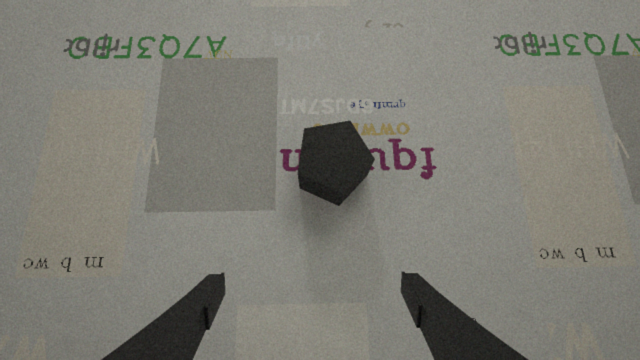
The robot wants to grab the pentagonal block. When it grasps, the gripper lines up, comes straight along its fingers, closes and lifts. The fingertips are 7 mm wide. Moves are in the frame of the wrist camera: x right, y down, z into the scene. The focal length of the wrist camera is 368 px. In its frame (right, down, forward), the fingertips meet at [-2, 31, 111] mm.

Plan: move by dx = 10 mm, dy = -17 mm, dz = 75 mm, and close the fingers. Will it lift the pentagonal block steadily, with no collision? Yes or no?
No
